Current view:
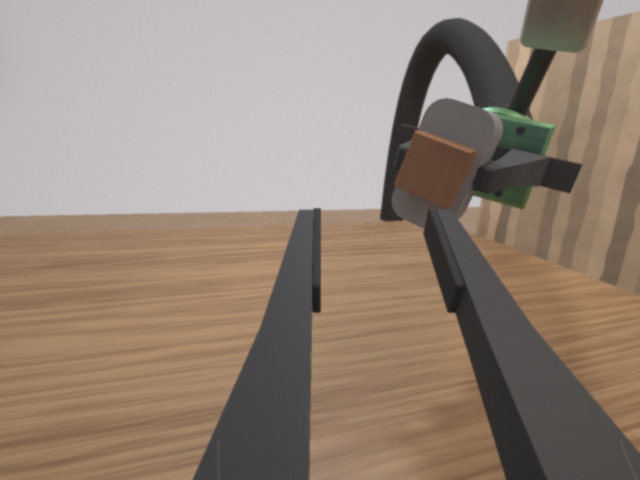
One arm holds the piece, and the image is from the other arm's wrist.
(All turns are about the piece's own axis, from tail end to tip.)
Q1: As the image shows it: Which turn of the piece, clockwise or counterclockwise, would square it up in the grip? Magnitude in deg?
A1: 7° counterclockwise
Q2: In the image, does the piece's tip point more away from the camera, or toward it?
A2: Toward
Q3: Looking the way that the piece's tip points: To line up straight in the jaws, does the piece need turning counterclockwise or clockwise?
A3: Clockwise
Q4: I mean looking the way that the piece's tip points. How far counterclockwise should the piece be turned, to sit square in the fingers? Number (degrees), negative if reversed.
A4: -7
